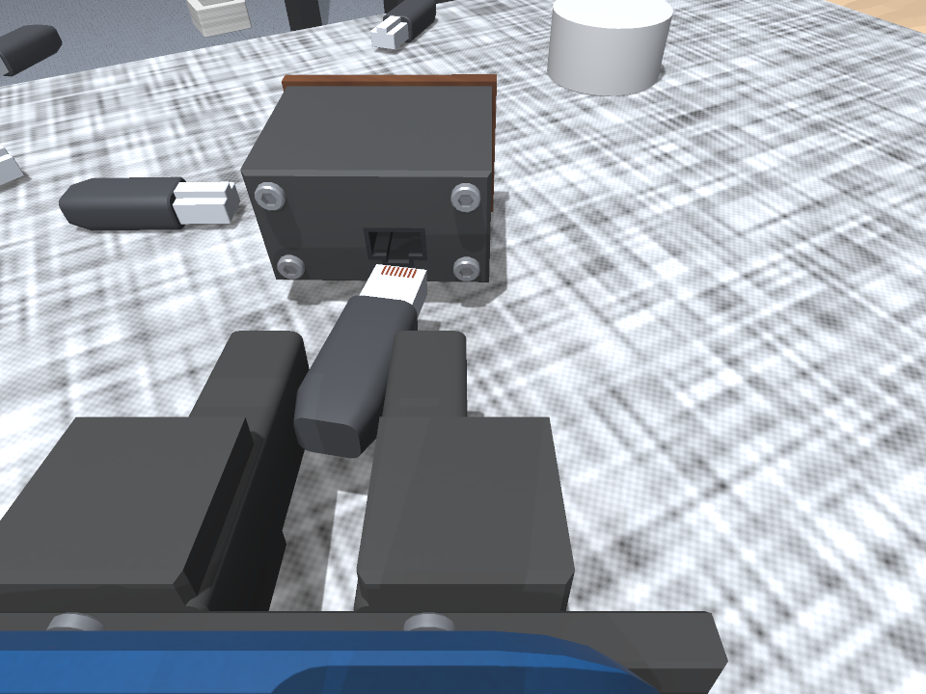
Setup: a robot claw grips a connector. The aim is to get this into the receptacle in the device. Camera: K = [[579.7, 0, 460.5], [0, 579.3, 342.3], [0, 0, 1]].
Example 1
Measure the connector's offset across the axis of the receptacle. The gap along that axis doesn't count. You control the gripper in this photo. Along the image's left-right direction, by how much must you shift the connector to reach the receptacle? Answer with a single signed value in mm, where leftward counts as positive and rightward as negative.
+2.8 mm
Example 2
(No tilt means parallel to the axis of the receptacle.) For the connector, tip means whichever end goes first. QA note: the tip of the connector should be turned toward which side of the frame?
Left
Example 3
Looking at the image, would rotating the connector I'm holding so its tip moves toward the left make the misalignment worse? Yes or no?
No
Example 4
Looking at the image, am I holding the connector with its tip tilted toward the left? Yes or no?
No
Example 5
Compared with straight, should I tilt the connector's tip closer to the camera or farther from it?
Closer to the camera.
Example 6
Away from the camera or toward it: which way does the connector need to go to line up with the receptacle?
toward
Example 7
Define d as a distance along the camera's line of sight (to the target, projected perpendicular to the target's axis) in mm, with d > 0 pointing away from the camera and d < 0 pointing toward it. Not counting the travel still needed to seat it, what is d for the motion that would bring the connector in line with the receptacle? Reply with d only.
-3.1
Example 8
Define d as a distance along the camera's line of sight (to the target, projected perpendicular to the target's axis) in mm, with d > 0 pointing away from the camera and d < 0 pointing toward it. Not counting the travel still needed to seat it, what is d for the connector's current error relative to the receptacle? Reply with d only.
3.1
